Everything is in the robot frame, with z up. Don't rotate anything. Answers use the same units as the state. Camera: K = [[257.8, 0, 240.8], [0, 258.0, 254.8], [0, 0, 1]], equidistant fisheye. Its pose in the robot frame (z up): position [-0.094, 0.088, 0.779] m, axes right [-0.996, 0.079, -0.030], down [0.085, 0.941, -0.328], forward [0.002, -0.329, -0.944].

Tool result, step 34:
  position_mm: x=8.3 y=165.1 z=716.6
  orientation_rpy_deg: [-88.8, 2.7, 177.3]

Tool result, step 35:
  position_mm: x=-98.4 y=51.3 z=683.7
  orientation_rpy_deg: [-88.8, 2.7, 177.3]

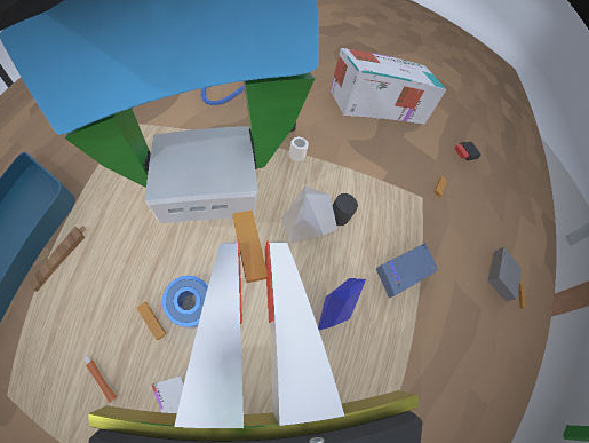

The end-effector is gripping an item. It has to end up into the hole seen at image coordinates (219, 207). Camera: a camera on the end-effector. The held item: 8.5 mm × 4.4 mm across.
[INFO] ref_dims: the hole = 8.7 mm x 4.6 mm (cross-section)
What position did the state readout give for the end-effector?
x=-98.4 y=51.3 z=683.7

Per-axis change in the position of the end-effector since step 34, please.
x=-106.7 y=-113.8 z=-32.9
